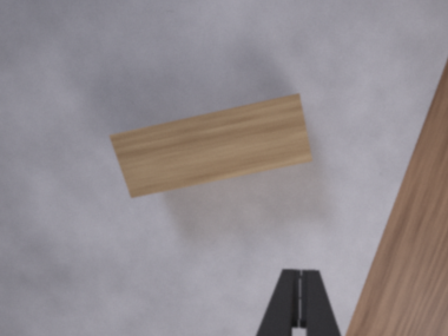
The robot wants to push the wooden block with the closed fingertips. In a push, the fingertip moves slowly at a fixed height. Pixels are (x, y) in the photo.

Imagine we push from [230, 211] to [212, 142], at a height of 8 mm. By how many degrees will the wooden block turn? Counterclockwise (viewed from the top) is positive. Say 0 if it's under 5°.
-17
